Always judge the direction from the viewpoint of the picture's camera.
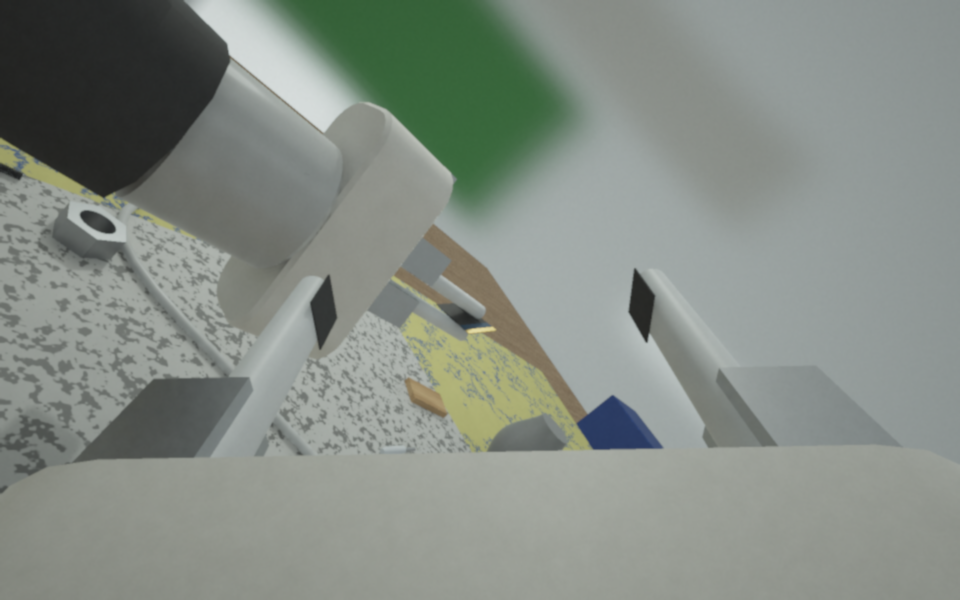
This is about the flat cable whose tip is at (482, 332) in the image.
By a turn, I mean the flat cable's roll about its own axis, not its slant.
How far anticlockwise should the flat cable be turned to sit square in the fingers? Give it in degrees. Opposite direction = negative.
-30

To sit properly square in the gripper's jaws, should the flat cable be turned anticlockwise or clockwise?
Clockwise
